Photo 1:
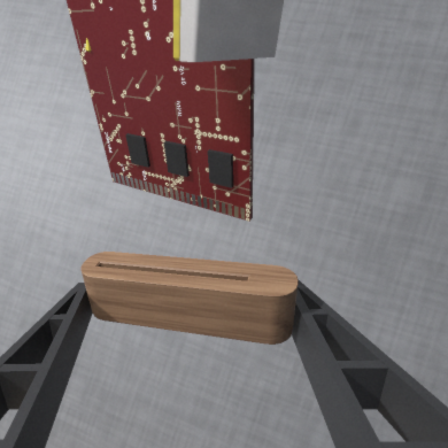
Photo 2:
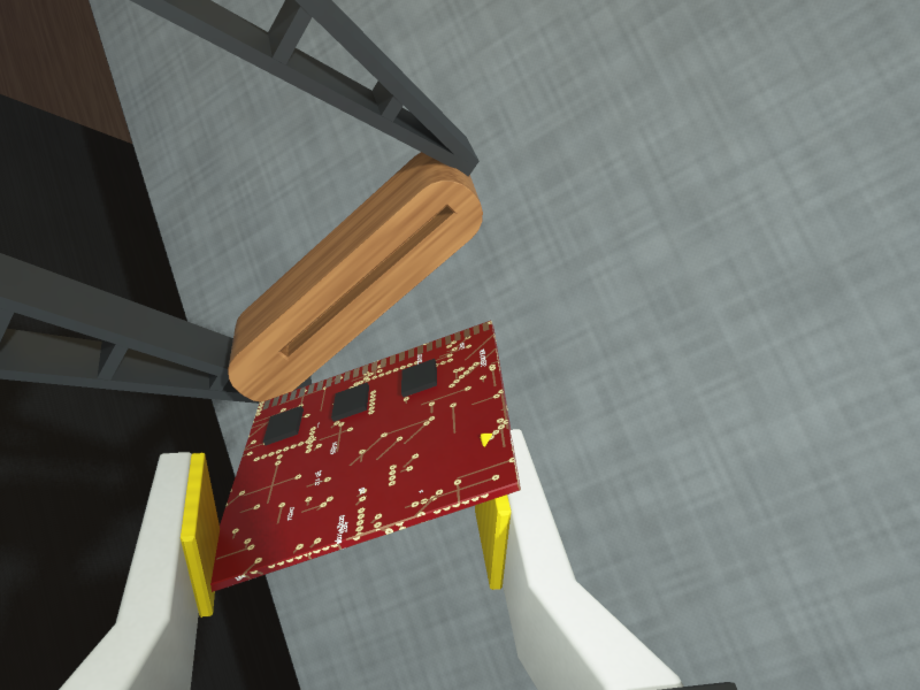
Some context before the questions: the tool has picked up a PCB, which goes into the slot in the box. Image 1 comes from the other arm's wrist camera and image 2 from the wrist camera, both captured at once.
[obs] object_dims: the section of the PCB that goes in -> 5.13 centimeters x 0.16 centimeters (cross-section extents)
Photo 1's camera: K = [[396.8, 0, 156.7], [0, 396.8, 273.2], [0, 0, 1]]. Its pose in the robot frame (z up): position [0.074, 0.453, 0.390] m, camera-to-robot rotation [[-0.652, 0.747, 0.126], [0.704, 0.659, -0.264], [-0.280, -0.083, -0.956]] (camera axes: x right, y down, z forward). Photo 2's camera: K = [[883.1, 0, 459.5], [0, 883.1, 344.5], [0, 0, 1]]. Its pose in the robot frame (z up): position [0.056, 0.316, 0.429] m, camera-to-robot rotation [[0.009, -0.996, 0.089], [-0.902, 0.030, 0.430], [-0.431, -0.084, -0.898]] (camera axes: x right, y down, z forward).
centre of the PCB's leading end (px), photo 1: [175, 198]
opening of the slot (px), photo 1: [168, 270]
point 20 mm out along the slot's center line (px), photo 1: [162, 217]
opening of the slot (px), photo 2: [364, 285]
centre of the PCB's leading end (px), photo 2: [374, 365]
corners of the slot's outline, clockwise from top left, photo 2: [280, 352], [447, 206], [454, 213], [287, 358]
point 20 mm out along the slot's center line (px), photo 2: [368, 332]
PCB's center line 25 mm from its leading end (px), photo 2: [368, 430]
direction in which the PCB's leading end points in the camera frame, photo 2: [-0.04, -0.45, 0.89]
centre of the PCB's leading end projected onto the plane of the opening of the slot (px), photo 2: [369, 306]
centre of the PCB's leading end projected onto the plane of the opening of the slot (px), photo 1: [181, 263]
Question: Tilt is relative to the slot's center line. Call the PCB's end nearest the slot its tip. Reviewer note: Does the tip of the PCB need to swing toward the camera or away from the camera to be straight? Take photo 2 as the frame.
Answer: The tip needs to swing 6° toward the camera.
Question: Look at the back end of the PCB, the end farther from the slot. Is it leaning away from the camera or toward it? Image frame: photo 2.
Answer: Toward it
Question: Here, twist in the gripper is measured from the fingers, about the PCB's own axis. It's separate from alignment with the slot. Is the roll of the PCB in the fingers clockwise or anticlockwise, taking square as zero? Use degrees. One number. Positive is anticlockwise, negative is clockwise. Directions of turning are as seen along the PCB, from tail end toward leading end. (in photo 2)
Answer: +21
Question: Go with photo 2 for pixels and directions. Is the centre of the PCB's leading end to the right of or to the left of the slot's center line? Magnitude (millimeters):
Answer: 0.8 mm right
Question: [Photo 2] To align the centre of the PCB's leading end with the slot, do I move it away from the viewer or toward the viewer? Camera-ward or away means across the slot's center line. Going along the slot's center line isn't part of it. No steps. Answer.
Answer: toward
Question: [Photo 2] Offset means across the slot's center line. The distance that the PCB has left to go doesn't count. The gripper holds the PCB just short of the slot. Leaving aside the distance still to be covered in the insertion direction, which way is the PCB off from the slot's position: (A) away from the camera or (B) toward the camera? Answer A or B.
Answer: A
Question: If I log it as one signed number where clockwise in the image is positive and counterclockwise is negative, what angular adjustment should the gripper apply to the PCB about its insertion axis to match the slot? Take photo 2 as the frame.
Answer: -21°
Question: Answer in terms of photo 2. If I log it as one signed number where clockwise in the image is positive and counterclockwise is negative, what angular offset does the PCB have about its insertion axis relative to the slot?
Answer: 21°
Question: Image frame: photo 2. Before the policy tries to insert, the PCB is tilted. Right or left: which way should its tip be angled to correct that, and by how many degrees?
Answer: Left, 5 degrees
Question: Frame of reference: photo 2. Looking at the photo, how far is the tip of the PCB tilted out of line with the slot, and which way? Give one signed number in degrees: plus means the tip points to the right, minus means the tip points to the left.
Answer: 5°
